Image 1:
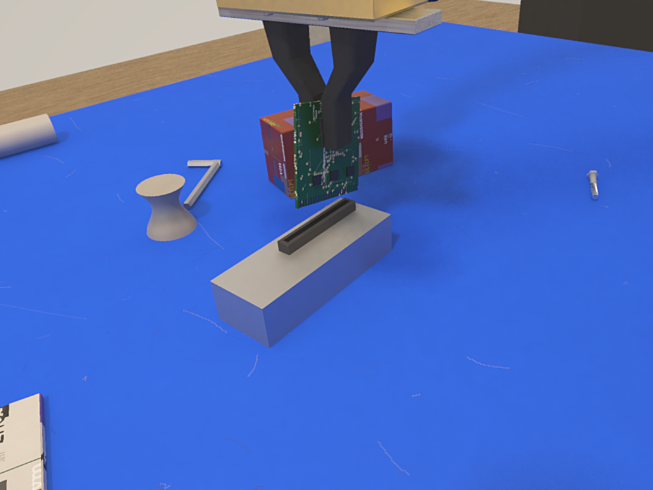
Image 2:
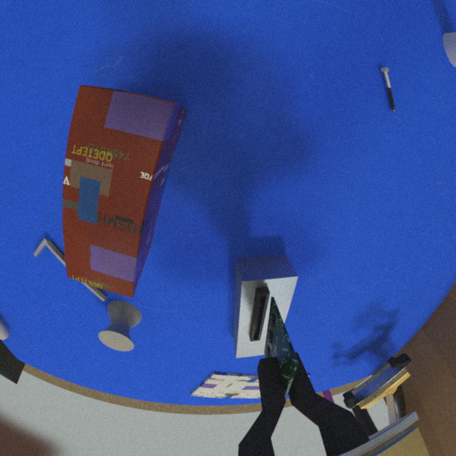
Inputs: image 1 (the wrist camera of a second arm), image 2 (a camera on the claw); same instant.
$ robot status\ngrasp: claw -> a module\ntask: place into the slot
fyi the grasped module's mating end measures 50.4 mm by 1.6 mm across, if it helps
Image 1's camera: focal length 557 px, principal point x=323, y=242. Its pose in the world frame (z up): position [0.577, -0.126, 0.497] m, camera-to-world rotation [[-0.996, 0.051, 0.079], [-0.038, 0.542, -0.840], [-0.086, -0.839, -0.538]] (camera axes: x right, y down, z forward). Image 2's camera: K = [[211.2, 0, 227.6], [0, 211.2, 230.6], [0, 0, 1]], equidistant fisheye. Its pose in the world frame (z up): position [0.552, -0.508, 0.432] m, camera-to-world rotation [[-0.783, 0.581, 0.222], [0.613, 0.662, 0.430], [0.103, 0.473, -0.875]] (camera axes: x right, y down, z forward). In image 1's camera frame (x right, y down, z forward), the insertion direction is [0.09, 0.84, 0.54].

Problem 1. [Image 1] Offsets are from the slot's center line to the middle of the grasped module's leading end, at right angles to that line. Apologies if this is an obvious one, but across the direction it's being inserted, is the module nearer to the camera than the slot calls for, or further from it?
further

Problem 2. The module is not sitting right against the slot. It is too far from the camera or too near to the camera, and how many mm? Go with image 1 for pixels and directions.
Too far from the camera, by 2 mm.

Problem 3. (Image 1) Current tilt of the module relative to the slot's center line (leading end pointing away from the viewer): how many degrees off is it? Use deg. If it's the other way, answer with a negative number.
-12

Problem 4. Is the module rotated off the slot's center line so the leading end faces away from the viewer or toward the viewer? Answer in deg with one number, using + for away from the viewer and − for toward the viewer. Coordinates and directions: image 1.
-12

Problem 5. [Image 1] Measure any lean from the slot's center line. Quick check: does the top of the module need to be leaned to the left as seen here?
Yes.

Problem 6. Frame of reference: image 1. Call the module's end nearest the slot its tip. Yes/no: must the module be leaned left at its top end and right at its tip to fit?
yes

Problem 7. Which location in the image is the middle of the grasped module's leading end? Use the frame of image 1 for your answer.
x=328, y=198

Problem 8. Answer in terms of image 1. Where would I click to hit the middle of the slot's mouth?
x=318, y=219

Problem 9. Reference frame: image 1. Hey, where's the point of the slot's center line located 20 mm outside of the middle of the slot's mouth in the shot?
x=314, y=187

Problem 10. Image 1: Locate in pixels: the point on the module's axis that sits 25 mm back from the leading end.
x=328, y=153

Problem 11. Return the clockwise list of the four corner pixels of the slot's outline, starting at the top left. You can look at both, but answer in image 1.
x=282, y=240, x=345, y=199, x=350, y=201, x=287, y=242

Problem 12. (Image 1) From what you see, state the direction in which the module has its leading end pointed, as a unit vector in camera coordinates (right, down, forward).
[0.00, 0.94, 0.34]

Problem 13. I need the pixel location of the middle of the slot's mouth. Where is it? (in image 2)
x=259, y=320

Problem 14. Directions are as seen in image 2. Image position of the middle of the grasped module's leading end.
x=268, y=327

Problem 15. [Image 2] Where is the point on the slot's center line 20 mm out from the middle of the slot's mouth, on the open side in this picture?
x=265, y=343

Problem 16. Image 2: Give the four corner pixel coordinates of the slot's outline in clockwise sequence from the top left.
x=260, y=296, x=266, y=295, x=257, y=339, x=253, y=340

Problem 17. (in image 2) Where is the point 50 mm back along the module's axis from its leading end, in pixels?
x=285, y=389

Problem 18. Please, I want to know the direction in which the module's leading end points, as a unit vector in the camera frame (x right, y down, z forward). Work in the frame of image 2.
[-0.03, -0.27, 0.96]

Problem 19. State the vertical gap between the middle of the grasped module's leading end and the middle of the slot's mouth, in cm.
1.1 cm

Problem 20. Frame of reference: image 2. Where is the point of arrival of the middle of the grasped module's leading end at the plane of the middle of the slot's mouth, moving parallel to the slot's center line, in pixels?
x=264, y=314

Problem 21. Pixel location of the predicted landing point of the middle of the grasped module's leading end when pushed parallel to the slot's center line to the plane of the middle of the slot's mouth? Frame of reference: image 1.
x=330, y=216

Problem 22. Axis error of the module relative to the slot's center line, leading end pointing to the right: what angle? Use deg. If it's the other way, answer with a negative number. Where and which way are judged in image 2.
1

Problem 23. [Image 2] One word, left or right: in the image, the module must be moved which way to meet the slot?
left

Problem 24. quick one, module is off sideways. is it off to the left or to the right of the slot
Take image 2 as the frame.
to the right

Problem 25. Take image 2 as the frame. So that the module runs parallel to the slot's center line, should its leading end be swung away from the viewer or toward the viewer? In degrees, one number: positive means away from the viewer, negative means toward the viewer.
-13
